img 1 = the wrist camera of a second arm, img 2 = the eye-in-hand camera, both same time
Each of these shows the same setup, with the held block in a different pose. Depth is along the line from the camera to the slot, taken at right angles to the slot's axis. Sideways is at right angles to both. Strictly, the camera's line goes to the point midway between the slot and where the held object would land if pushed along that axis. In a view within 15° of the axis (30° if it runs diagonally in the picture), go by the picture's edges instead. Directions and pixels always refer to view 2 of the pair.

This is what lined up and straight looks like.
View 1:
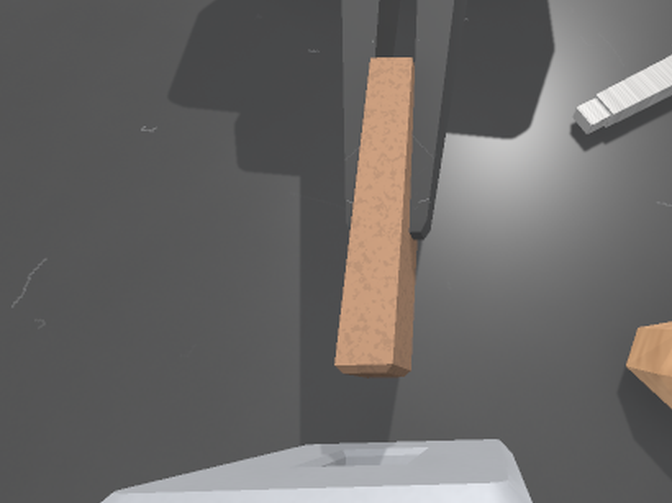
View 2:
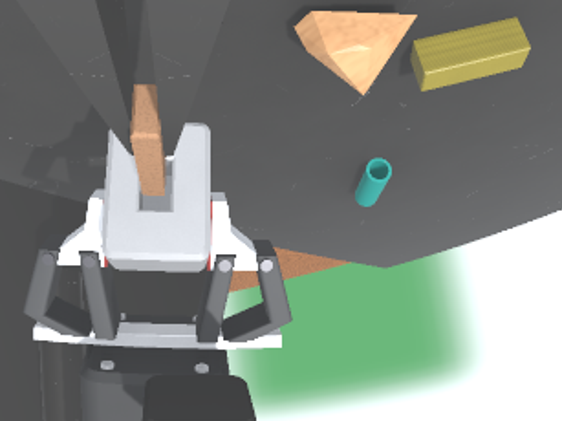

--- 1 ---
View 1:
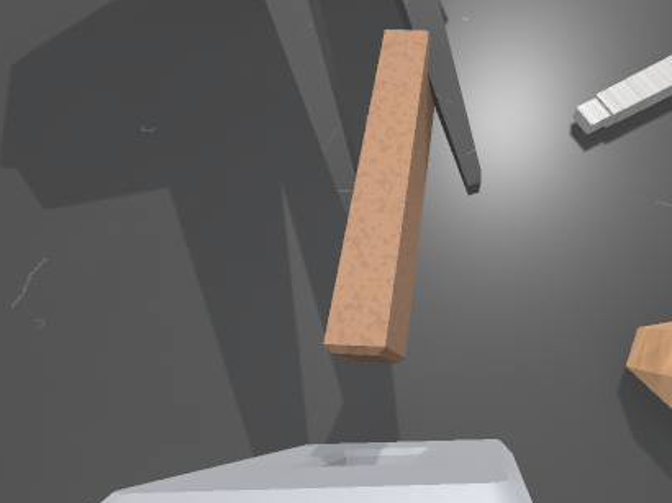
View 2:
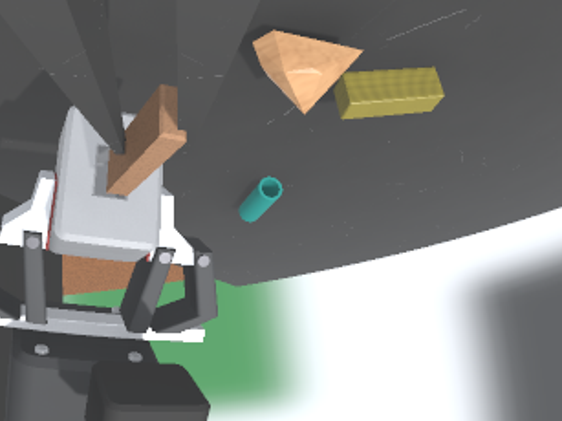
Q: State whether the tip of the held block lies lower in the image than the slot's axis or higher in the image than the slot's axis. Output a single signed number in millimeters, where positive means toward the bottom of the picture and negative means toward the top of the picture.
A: 4.8
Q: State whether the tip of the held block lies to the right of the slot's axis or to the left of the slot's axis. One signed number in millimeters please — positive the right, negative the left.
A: -0.3
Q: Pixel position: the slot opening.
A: [112, 170]
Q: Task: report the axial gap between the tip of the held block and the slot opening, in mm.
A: 11.0 mm

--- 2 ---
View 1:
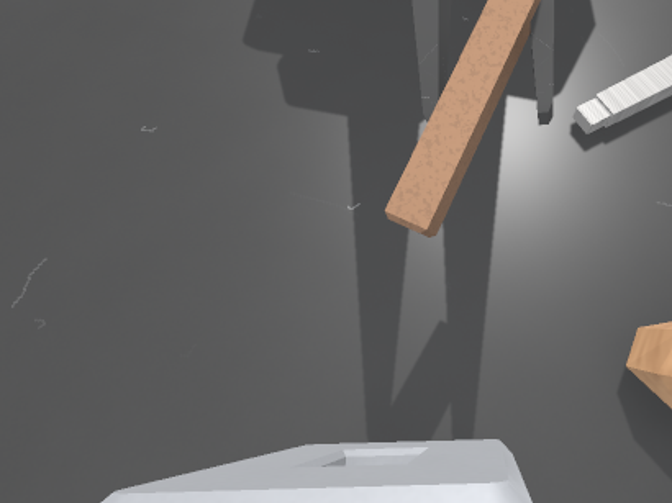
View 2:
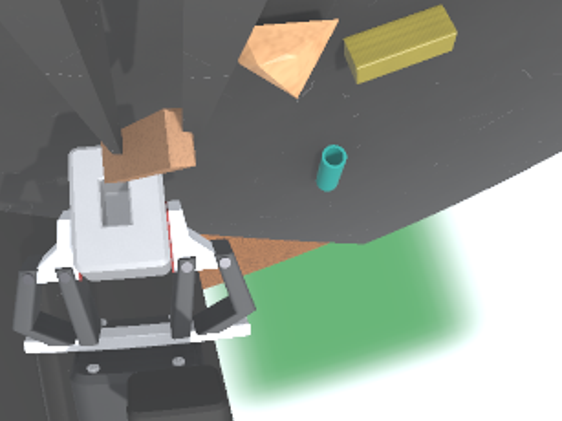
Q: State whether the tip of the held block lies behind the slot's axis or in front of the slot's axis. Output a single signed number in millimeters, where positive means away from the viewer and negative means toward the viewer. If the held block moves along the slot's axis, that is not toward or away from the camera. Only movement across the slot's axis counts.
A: 3.6
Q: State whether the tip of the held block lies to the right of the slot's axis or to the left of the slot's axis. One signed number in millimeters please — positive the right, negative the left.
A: 3.9
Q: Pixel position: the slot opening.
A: [114, 201]
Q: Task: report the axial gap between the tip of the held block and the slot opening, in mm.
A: 31.6 mm
